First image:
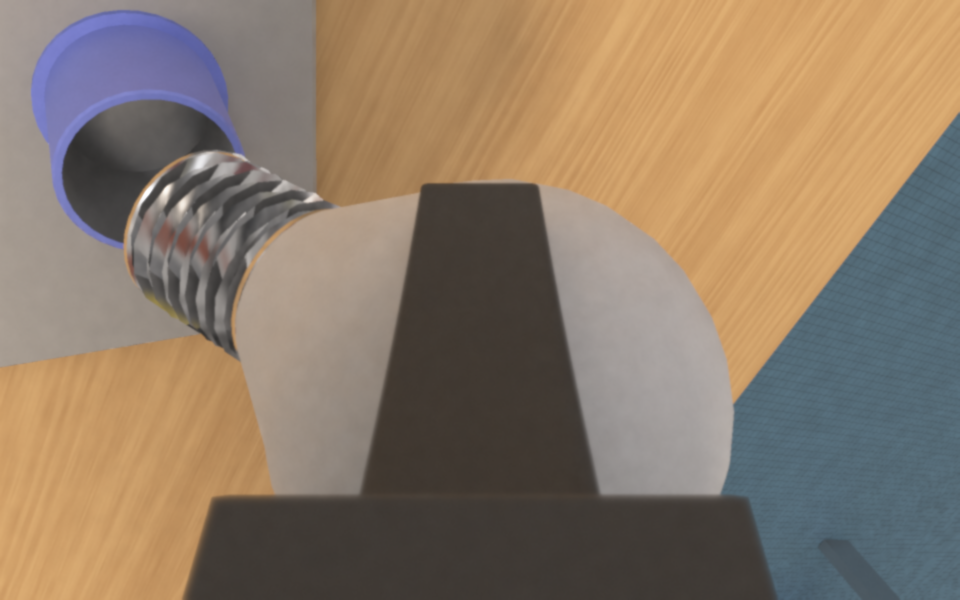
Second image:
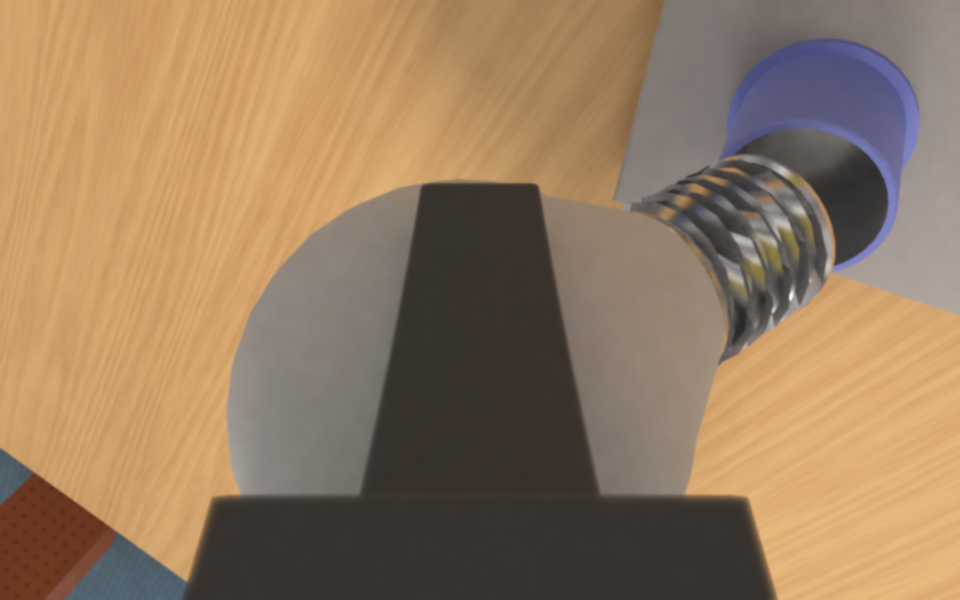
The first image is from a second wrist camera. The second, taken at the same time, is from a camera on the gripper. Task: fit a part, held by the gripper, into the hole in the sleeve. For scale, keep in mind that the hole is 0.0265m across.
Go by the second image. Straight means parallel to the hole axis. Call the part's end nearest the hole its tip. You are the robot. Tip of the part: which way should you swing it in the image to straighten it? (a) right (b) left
b

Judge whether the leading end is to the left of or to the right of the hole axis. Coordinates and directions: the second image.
Left

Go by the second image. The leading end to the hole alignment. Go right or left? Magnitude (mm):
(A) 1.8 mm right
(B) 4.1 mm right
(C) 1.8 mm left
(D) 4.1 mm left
B

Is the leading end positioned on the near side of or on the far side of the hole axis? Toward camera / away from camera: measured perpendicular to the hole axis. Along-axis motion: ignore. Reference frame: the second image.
Near side

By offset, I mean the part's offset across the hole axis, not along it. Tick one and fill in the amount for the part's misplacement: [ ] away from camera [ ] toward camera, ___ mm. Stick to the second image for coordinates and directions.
Toward camera, 2.0 mm

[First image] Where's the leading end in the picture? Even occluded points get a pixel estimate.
(196, 227)

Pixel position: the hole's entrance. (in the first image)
(153, 176)

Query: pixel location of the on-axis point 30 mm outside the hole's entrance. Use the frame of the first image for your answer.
(182, 285)

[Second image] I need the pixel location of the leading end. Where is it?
(762, 231)

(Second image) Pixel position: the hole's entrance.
(798, 202)

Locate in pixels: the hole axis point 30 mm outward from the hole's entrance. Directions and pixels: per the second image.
(769, 312)

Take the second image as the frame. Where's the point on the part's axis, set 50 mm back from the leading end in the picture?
(514, 378)

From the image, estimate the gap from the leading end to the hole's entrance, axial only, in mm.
13.8 mm

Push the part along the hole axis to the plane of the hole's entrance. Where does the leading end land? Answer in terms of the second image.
(776, 186)

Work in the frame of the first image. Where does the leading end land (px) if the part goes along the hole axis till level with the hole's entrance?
(182, 182)

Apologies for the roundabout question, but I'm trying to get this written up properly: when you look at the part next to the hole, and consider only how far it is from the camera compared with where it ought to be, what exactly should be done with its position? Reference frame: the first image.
Move it closer to the camera

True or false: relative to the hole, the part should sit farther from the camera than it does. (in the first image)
False
